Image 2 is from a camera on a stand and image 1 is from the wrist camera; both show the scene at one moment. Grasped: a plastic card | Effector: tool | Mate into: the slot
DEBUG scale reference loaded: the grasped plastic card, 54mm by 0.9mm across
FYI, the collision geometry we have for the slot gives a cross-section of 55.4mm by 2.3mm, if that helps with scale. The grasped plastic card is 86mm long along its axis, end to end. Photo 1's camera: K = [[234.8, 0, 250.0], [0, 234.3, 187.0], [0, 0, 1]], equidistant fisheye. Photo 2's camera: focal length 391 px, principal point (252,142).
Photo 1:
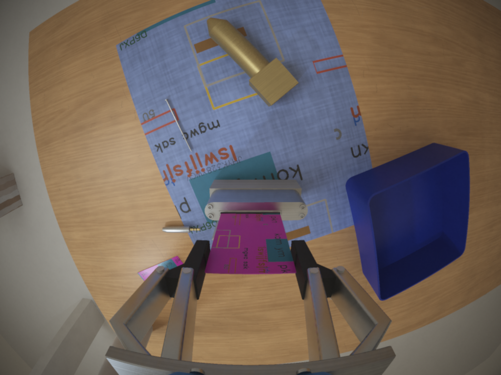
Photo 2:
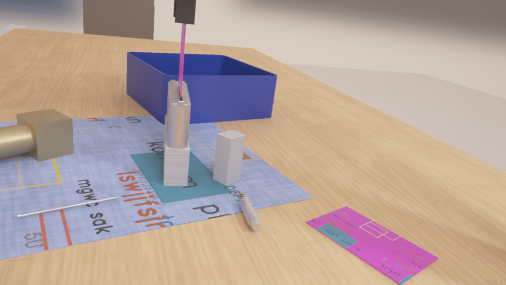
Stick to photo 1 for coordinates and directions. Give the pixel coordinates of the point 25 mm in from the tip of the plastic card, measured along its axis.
(250,226)

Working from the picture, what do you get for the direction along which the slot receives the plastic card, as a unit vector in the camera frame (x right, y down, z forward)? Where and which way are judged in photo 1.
[0.00, -0.30, 0.95]

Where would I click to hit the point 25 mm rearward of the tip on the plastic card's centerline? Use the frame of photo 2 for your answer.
(181,62)

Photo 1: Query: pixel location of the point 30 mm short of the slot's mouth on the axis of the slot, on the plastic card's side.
(250,228)

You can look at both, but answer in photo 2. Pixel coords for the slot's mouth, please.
(180,92)

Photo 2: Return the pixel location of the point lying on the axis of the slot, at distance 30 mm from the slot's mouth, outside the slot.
(182,60)

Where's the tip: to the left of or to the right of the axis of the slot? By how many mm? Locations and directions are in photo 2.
0.6 mm left

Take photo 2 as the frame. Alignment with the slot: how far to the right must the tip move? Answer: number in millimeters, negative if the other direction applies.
+0.6

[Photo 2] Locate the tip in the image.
(179,89)

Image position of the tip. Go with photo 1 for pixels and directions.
(250,214)

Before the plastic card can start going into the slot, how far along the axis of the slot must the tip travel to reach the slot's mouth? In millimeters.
2.9 mm

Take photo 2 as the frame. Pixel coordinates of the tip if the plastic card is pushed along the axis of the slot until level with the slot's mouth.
(179,92)

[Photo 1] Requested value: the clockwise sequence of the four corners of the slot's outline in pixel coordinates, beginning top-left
(220,212), (280,212), (280,214), (220,214)

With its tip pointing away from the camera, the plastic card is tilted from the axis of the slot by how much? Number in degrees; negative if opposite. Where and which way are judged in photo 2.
0

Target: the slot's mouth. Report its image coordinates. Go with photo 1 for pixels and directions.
(250,213)

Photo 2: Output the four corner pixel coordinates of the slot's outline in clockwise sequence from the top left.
(178,85), (180,86), (182,100), (179,100)

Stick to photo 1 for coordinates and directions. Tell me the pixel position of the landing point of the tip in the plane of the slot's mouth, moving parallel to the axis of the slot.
(250,212)
